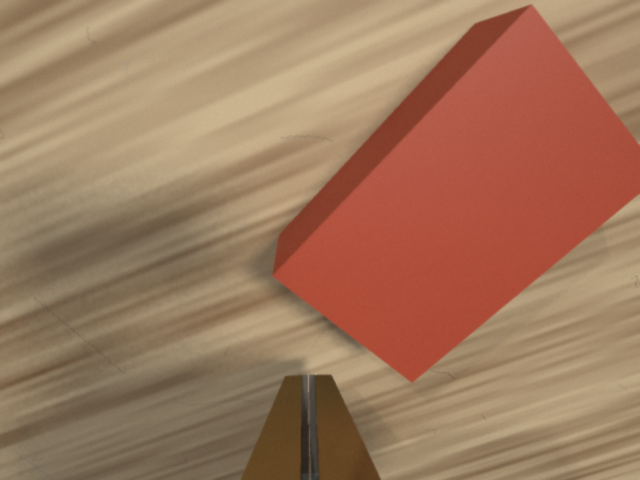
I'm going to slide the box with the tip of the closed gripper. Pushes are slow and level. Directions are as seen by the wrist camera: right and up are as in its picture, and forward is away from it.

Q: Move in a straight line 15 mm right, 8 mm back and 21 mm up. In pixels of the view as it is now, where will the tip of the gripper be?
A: [379, 294]

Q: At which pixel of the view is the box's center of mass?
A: [442, 209]

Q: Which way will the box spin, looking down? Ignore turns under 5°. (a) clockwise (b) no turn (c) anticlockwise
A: b

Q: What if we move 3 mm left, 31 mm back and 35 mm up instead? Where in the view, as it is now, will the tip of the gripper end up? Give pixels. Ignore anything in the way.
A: [281, 226]

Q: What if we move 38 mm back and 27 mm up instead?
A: [300, 284]
